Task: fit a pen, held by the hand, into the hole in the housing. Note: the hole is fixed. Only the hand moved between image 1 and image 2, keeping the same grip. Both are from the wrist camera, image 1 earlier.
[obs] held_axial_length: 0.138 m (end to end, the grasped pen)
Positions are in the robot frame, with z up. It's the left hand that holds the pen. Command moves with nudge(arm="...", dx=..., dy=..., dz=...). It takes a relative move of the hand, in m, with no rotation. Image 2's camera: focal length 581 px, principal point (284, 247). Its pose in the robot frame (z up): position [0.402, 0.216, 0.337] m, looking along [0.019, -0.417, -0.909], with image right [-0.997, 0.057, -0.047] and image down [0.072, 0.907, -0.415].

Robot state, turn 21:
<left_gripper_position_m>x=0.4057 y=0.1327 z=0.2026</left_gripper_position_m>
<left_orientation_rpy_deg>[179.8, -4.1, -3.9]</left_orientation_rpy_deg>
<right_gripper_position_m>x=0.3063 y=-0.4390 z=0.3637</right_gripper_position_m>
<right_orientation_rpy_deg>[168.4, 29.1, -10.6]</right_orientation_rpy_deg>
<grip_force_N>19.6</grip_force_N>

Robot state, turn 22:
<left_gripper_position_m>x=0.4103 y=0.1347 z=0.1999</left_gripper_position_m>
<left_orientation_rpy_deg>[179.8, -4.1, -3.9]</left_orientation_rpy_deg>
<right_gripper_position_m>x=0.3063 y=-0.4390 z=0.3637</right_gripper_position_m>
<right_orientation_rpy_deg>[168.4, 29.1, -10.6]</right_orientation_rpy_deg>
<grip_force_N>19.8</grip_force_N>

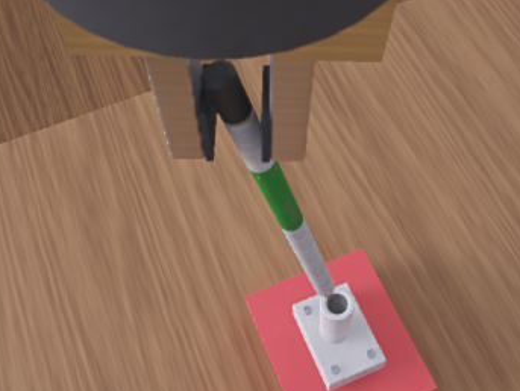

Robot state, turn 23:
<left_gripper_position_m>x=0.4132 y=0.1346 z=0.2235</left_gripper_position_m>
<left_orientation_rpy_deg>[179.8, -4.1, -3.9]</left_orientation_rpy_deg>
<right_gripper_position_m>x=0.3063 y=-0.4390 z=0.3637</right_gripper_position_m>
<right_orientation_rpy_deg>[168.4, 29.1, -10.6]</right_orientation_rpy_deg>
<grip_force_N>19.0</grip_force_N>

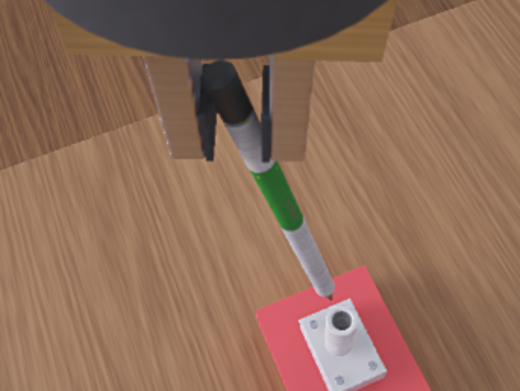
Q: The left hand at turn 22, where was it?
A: x=0.4103 y=0.1347 z=0.1999
